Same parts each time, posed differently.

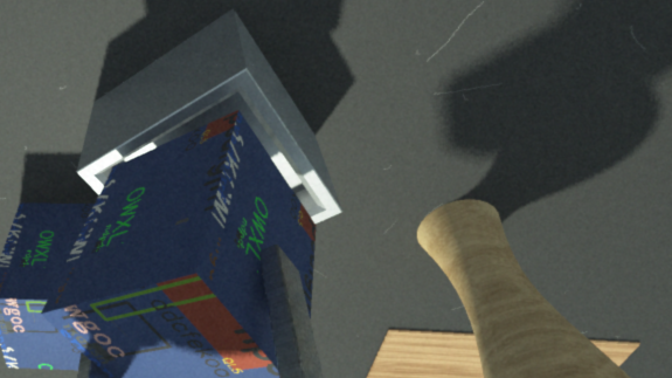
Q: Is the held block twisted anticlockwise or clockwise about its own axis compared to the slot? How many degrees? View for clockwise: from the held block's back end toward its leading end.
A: 0°
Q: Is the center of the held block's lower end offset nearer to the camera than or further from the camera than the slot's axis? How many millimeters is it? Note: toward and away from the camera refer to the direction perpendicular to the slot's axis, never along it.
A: nearer, 7 mm
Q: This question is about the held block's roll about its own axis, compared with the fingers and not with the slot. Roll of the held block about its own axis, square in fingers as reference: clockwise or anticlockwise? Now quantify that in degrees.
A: 0°
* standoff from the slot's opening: 10 mm

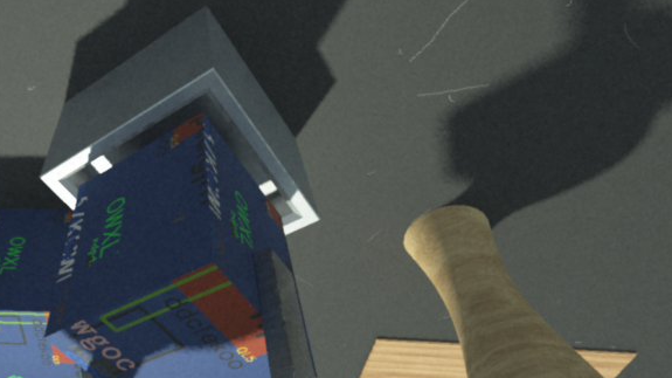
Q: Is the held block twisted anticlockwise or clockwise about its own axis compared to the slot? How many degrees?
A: 0°
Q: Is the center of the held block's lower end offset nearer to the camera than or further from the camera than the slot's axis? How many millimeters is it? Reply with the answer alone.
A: 0 mm
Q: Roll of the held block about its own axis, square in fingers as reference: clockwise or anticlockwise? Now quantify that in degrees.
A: 0°
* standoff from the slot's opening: 1 mm

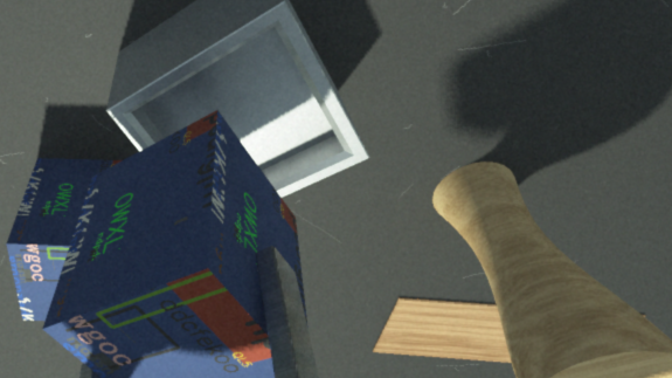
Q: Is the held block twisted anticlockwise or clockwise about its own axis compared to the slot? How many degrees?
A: anticlockwise, 2°
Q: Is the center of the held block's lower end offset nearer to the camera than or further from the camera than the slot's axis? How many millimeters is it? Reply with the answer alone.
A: further, 5 mm
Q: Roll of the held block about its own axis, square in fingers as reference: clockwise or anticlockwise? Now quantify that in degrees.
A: 0°
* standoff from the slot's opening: 22 mm

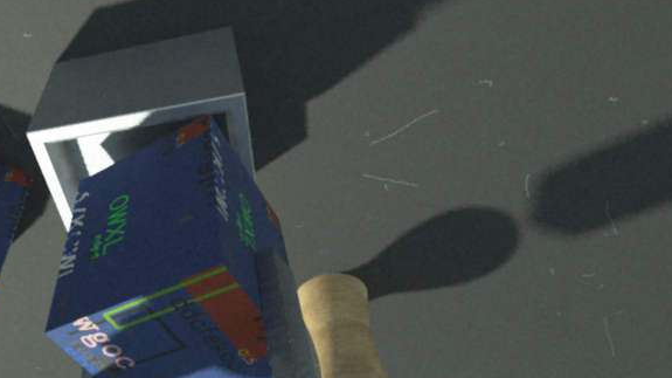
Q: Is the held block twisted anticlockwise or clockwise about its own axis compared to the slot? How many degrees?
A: anticlockwise, 20°
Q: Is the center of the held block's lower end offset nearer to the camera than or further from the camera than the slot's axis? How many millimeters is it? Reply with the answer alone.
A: 0 mm
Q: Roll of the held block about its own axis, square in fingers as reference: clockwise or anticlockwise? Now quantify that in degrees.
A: clockwise, 3°
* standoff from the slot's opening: 0 mm

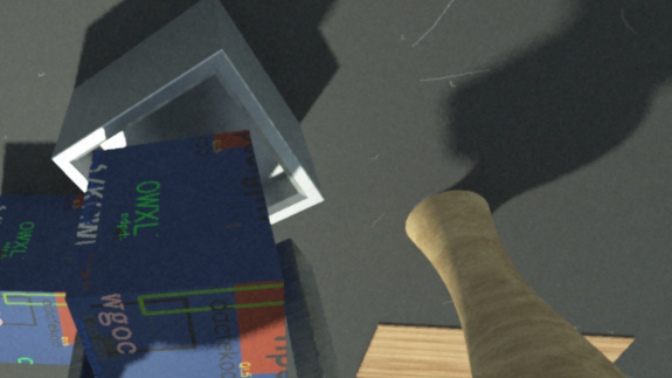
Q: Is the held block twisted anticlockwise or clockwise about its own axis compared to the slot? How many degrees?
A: clockwise, 26°
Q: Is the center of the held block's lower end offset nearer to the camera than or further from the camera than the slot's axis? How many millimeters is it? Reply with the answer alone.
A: further, 2 mm
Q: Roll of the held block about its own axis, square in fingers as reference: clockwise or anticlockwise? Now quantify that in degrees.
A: clockwise, 26°
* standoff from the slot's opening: 8 mm

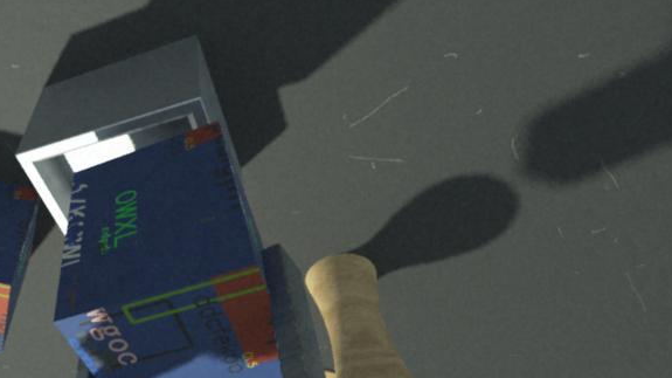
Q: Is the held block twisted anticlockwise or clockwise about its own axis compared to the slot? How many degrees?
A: anticlockwise, 1°
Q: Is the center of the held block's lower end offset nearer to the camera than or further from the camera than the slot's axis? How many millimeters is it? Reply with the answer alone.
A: nearer, 9 mm
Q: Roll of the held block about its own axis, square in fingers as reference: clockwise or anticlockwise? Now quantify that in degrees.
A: clockwise, 15°
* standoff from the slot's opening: 11 mm

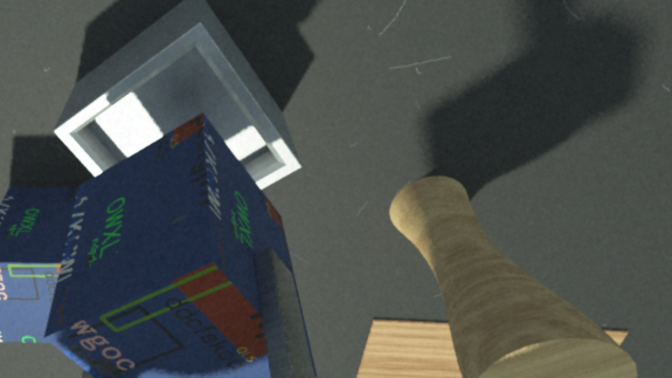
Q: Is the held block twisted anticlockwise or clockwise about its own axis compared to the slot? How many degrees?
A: clockwise, 1°
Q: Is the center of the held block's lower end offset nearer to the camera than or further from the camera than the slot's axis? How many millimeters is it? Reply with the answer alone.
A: further, 3 mm
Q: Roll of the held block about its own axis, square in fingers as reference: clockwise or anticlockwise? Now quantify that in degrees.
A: 0°
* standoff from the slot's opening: 27 mm

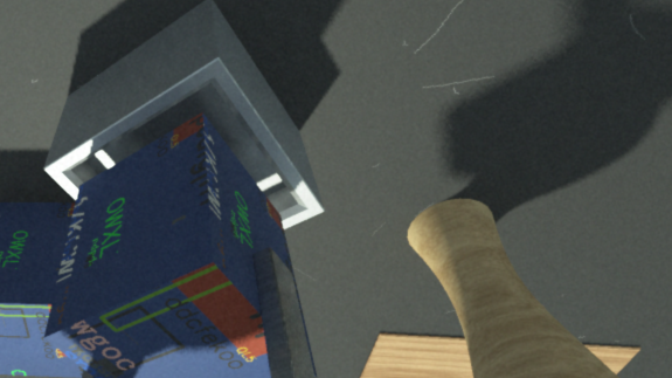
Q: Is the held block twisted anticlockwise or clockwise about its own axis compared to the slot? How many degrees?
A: 0°
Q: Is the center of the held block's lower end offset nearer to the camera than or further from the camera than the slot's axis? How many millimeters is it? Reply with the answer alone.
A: further, 2 mm
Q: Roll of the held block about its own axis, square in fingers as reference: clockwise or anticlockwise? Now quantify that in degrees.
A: 0°
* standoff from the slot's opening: 2 mm
